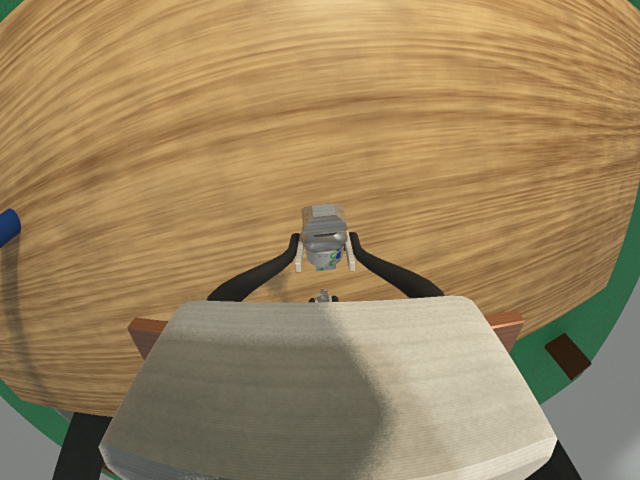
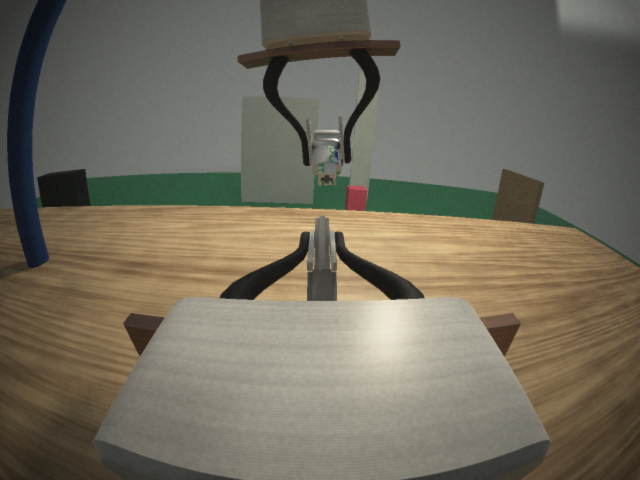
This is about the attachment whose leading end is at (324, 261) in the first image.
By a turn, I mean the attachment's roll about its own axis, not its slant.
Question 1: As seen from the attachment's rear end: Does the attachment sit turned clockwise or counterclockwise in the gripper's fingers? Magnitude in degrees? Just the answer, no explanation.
counterclockwise, 6°
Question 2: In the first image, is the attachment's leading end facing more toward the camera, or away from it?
away
